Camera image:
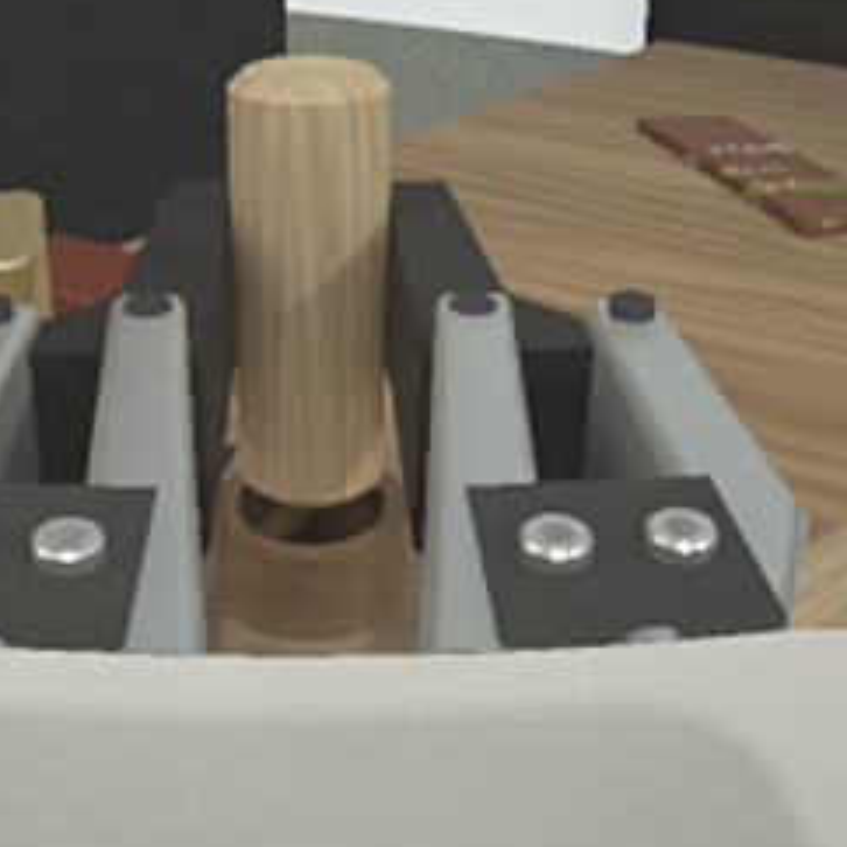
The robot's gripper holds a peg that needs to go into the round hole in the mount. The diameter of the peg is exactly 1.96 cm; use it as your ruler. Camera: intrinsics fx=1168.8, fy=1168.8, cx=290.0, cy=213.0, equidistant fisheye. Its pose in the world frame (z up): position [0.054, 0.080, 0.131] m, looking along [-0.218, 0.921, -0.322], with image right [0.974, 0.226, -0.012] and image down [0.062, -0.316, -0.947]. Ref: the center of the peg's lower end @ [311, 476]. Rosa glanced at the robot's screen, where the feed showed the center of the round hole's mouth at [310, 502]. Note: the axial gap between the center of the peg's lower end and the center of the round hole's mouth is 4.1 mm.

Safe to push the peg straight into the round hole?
Yes. It's lined up and straight, so guide it straight in.

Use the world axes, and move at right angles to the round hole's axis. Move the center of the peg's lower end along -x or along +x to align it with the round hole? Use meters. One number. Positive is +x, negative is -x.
-0.0001

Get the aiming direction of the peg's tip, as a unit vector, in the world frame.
[0.00, 0.00, -1.00]

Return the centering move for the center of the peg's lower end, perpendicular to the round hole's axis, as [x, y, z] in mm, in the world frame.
[-0.1, -0.3, 0.0]

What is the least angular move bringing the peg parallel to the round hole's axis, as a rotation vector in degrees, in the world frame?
[0, 0, 0]

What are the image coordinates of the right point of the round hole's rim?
[385, 502]

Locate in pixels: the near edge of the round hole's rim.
[310, 545]

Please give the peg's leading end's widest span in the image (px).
113 px

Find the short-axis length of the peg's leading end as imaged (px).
59 px

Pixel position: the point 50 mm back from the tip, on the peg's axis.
[309, 119]

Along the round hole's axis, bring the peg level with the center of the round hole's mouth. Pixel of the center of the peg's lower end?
[311, 501]

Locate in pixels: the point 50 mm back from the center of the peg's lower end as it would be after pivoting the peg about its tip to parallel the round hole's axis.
[309, 119]
